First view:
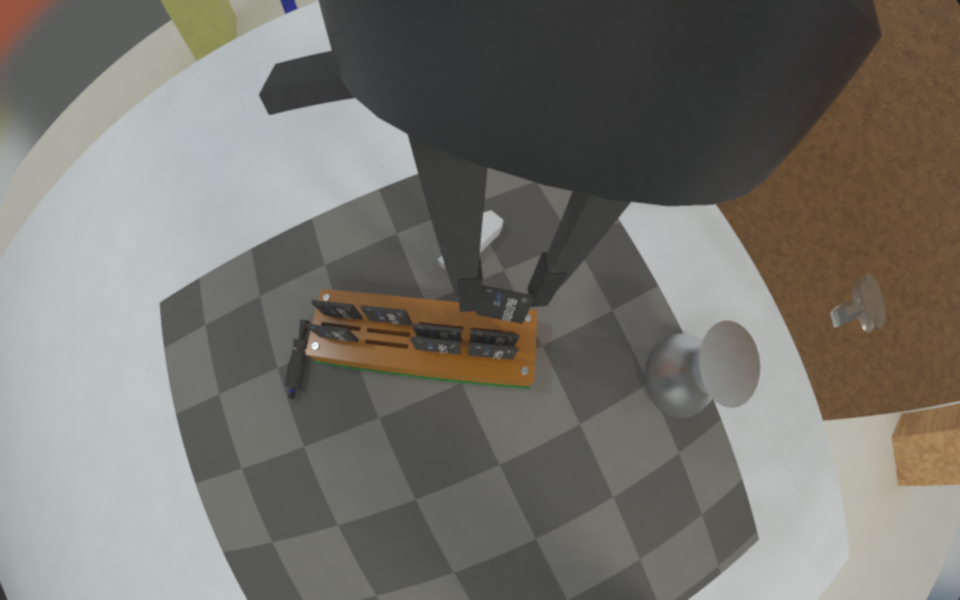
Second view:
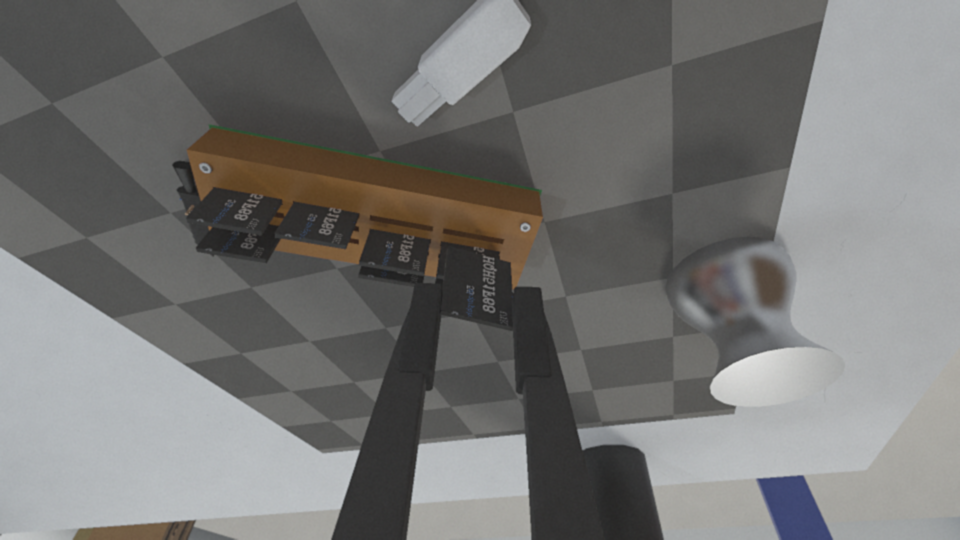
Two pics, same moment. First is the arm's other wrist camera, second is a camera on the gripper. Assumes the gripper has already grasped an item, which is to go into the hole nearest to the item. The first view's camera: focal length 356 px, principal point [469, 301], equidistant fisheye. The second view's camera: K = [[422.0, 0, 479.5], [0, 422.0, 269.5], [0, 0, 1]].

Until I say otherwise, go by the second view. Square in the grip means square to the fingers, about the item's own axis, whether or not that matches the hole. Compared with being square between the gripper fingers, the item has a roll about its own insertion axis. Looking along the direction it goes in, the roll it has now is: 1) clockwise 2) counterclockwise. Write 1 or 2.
1
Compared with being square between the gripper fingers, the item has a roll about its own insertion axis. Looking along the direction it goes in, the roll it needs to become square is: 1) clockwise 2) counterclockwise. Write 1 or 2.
2
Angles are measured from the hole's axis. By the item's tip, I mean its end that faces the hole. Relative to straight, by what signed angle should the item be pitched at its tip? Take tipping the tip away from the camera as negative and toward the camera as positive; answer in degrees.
+2°
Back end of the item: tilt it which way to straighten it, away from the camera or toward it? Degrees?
Away from the camera, 2°
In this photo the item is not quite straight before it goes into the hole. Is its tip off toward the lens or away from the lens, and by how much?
Away from the lens, 2°
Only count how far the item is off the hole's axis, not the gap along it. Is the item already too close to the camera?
Yes
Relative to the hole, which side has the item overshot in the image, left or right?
Right
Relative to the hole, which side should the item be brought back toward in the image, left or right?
Left
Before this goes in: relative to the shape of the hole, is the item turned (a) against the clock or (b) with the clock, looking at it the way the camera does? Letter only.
b
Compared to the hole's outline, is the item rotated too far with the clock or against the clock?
with
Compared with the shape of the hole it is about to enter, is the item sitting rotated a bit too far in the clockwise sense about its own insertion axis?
Yes
